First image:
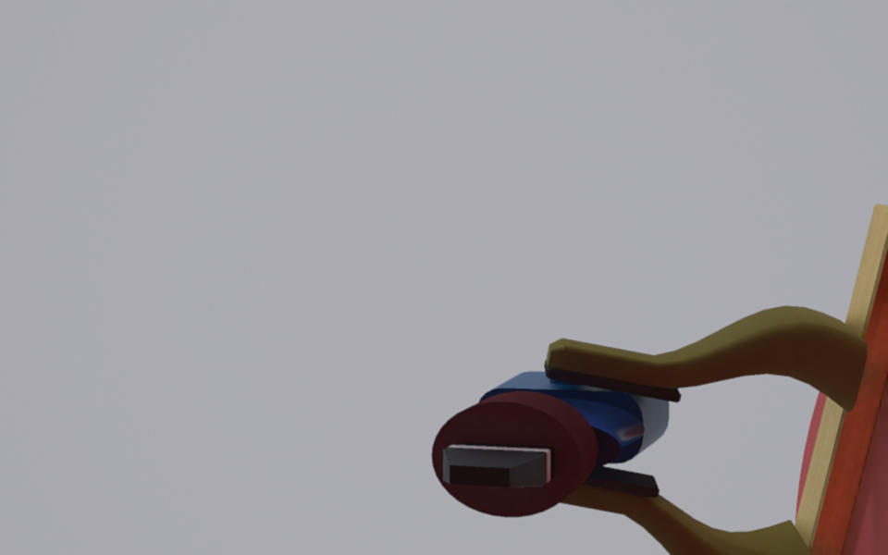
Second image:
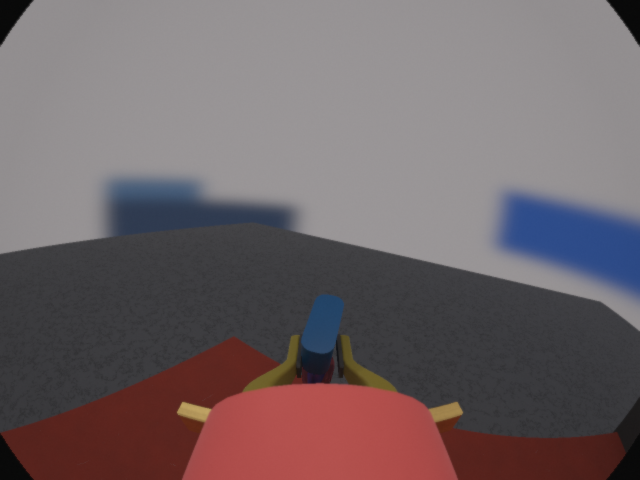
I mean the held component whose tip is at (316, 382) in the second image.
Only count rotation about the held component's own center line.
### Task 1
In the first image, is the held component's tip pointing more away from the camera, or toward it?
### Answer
Toward

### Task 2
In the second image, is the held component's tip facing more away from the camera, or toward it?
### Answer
Away

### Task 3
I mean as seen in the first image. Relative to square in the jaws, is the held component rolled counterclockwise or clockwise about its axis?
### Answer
Counterclockwise
